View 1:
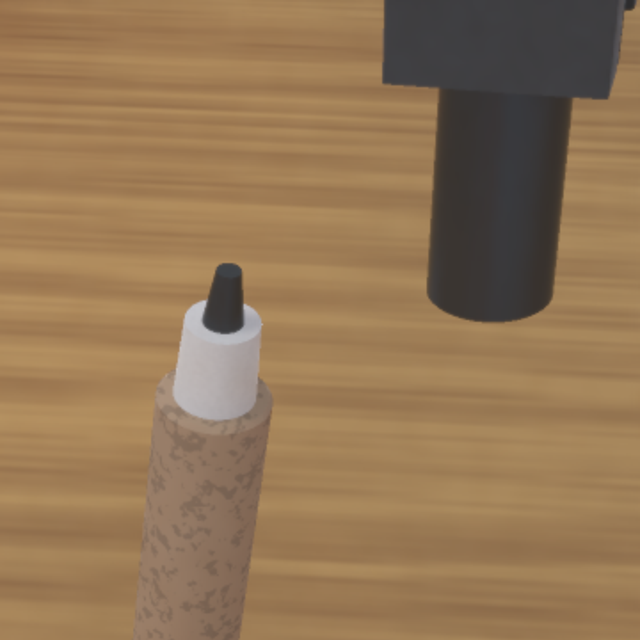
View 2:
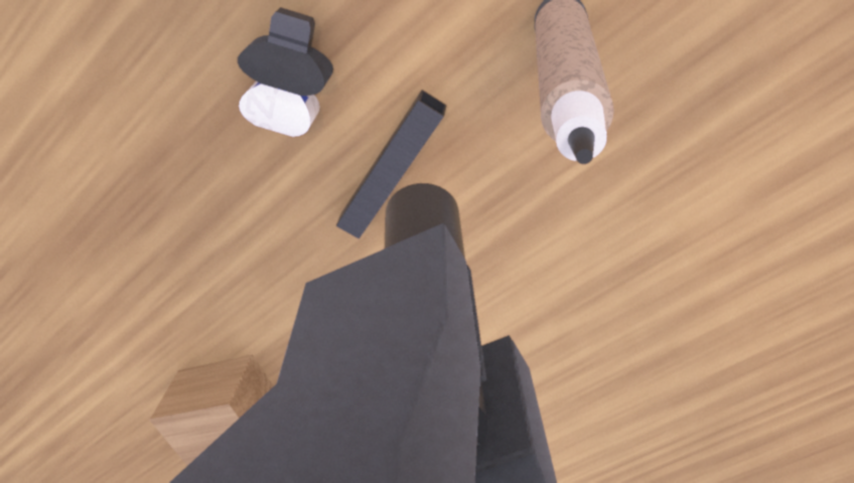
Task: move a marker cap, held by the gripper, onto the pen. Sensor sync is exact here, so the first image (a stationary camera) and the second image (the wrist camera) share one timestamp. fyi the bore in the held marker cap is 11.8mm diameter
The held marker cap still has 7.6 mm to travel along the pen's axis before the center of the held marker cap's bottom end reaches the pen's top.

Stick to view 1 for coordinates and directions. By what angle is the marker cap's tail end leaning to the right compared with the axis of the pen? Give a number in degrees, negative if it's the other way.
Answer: -6
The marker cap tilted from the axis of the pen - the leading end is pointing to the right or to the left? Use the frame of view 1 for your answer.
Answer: Right
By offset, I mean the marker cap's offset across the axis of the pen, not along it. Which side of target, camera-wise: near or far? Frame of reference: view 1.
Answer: Near.
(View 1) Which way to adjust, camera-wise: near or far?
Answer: Far.
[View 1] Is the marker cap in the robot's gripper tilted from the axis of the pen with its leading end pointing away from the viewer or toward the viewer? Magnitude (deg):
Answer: 6 degrees toward
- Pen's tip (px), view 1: (229, 270)
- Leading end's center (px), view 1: (489, 293)
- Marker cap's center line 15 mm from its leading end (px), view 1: (498, 177)
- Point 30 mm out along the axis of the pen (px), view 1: (253, 58)
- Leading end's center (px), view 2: (422, 214)
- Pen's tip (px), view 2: (584, 156)
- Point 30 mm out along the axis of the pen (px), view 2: (599, 244)
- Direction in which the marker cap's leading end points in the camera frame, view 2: [-0.04, -0.58, 0.81]
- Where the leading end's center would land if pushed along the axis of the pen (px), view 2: (426, 194)
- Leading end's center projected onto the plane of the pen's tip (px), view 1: (477, 344)
